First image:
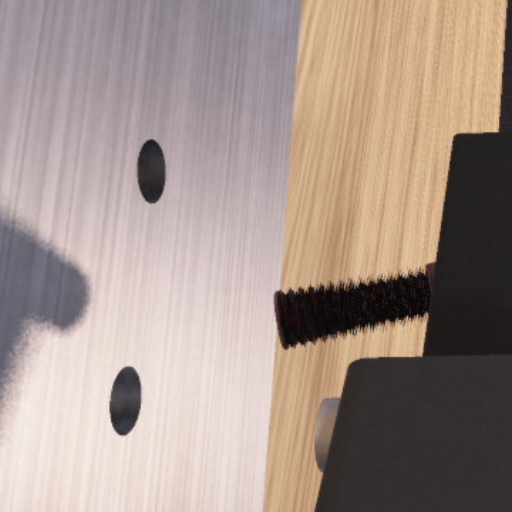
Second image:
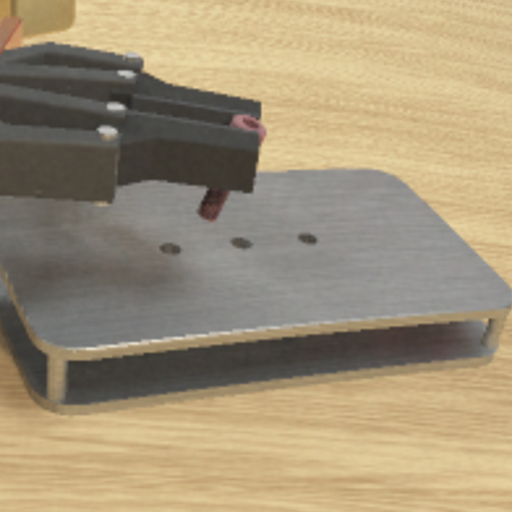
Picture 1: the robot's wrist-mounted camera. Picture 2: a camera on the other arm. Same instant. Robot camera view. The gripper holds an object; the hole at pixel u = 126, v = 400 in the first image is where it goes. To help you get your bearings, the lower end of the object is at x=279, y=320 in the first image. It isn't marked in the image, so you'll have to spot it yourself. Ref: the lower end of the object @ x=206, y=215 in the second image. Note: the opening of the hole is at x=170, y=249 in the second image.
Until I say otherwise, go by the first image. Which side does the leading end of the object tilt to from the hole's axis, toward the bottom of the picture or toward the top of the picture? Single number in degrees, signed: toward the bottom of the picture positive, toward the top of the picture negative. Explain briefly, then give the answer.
Leading end at x=279, y=320
10 mm back along its center line: x=383, y=301
If it were straight, that would be at x=381, y=320
The difference has a component of 19.4 px toward the top of the picture
At about 10.39 px/mm, that's 19.4 / 10.39 = 1.9 mm
Its rear end leans asin(1.9 / 10) = 11° that way, so its leading end points toward the bottom of the picture
Final answer: 11
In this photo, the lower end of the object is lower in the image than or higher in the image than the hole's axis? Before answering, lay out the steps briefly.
Leading end at x=279, y=320, hole at x=126, y=400
Gap along the axis ≈ 12.5 mm
Pushed straight in, it lands at x=153, y=321
Its miss has a component of 79.2 px toward the top of the picture
Scale that way ≈ 10.78 px/mm
Offset = 79.2 / 10.78 = 7.3 mm
Final answer: higher
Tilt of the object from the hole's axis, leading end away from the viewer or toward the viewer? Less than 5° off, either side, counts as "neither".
toward
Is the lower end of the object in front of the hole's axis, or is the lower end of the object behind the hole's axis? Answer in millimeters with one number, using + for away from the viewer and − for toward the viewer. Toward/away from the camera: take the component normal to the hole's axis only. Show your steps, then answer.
The first image: leading end at x=279, y=320, hole at x=126, y=400
The second image: leading end at x=206, y=215, hole at x=170, y=249
Let g be the gap along the axis, d the offset away from the first image's camera, and s the offset downward in the first image
s ≈ -7.3 mm
In the first image it looks 13.1 mm out along the axis: 0.9 g + 0.43 d + 0.02 s = 13.1
In the second image it looks 10.7 mm out along the axis: 0.86 g - 0.43 d - 0.26 s = 10.7
Solving: g = 12.5 mm, d = 4.6 mm
Final answer: 4.6
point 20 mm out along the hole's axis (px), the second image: x=178, y=186
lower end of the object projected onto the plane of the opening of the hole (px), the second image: x=201, y=253
